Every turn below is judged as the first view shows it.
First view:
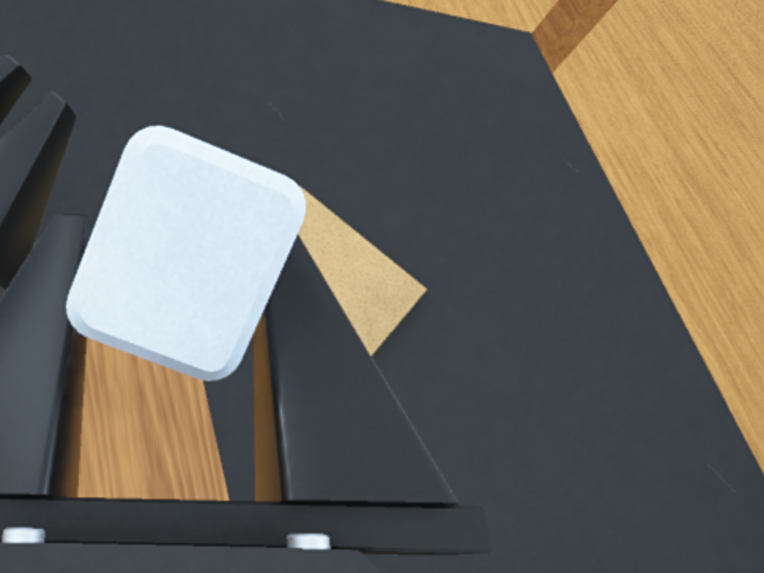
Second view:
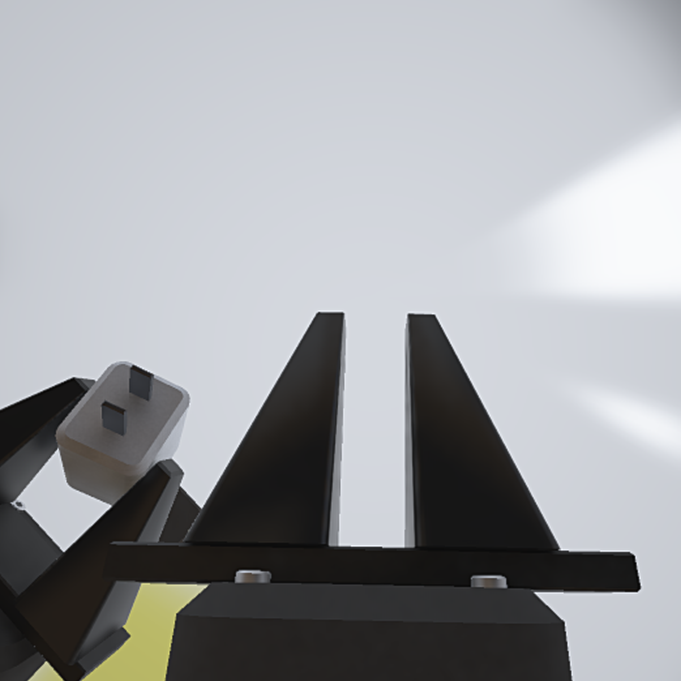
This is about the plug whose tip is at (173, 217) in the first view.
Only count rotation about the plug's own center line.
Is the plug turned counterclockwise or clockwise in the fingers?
Clockwise
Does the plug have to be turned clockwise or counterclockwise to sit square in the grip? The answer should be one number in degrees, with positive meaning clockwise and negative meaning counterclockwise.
-21
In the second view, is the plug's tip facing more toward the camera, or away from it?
Toward
